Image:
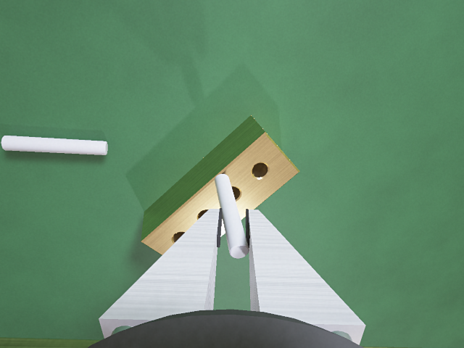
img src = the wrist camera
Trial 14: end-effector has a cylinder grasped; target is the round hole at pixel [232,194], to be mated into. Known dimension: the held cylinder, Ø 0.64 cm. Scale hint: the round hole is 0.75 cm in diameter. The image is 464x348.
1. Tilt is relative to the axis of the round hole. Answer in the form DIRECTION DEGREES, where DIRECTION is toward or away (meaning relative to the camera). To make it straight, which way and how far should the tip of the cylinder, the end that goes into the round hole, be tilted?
away 5.1

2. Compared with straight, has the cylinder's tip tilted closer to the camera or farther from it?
Closer to the camera.

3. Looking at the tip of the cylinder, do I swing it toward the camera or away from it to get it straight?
Away

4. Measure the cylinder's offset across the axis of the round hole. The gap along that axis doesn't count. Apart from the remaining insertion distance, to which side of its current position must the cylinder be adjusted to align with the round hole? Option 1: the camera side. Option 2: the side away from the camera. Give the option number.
2

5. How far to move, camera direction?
11 mm away from the camera.

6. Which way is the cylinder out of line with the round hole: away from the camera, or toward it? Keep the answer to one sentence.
It is out of line toward the camera.

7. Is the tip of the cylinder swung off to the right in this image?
Yes.

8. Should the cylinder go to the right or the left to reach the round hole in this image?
The right

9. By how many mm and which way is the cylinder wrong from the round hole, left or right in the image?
2 mm left
